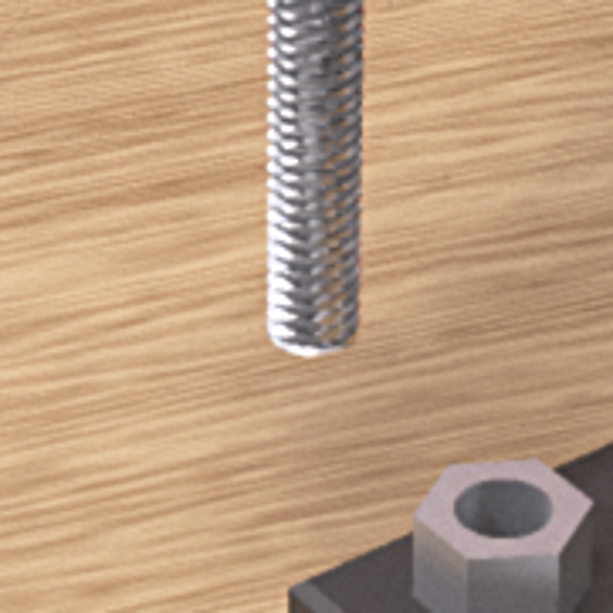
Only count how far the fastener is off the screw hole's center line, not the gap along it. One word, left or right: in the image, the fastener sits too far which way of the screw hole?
left
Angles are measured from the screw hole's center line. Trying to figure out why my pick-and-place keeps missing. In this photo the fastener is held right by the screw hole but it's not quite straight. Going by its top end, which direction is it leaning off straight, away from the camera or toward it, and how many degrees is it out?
Away from the camera, 3°
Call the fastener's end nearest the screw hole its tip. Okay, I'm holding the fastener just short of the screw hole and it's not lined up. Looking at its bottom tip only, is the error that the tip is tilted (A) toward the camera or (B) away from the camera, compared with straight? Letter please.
A
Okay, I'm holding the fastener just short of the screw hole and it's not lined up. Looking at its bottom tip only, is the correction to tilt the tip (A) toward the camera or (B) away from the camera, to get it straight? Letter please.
B
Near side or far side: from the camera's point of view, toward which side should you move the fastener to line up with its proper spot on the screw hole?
Near side
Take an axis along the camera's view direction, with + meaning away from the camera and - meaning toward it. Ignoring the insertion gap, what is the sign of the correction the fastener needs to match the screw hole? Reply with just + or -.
-
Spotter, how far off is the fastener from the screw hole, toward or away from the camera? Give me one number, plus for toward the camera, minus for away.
-2.3 mm
